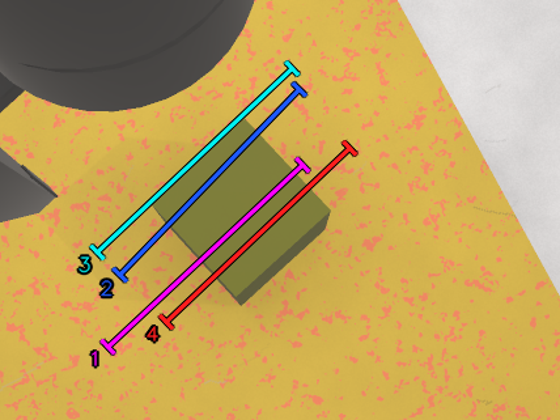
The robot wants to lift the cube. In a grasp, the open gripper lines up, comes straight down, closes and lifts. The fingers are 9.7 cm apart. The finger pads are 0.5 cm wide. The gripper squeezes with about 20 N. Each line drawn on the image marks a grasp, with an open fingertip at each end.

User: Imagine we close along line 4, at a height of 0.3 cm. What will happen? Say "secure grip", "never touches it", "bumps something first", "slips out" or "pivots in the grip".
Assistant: secure grip
